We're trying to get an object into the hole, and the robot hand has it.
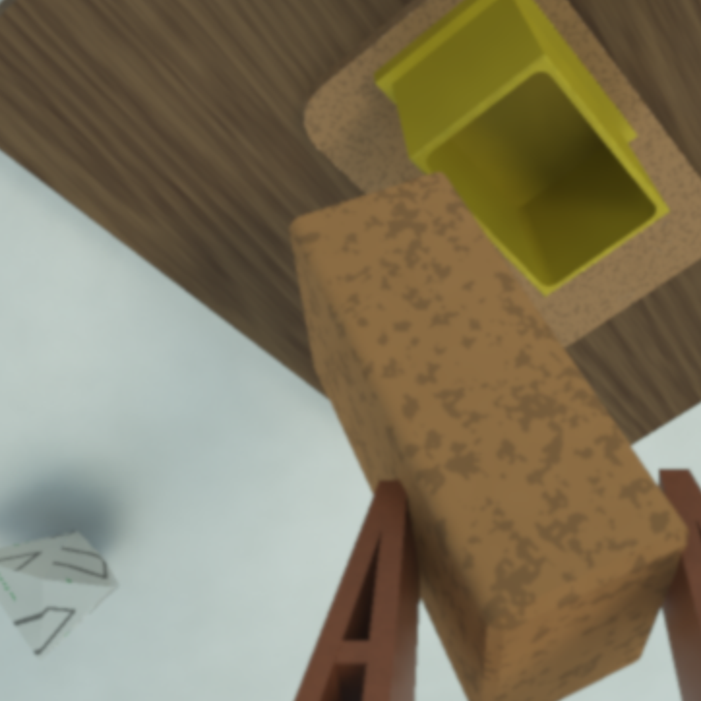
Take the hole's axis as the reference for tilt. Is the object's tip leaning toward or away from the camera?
It's leaning toward the camera.
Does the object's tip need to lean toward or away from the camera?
It needs to lean away from the camera.
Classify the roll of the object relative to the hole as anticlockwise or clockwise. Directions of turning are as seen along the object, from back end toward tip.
Clockwise
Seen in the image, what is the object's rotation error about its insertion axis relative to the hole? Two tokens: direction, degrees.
clockwise 34
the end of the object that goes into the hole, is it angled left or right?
left
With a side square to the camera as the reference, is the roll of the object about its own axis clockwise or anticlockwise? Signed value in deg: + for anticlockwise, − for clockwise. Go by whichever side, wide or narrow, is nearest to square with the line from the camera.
-15
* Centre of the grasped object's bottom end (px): (373, 273)
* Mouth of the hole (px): (545, 187)
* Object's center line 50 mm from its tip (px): (542, 577)
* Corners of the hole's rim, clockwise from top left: (420, 160), (543, 65), (661, 212), (547, 290)
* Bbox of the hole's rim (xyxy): [420, 65, 661, 290]
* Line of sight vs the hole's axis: 35 degrees
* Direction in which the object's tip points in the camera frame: [-0.42, -0.66, 0.62]
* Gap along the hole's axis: 12.8 mm
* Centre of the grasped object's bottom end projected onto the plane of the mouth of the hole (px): (366, 224)
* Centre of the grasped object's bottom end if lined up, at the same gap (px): (565, 233)
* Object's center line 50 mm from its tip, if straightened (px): (415, 562)
